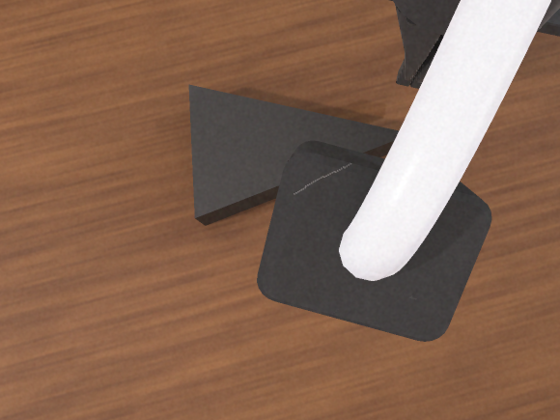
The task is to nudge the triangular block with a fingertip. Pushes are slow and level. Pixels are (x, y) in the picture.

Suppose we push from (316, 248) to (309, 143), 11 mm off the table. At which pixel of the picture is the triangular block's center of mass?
(266, 152)

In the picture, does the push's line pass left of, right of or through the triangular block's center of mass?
Right of it

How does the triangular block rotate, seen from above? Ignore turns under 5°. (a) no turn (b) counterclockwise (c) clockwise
b
